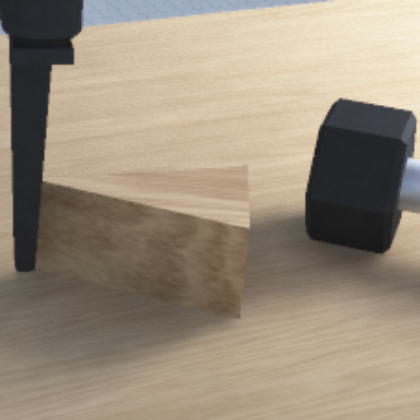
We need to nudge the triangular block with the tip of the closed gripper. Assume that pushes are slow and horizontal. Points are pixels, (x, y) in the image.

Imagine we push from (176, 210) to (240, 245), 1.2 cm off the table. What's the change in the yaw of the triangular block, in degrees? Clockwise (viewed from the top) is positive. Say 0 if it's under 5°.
30
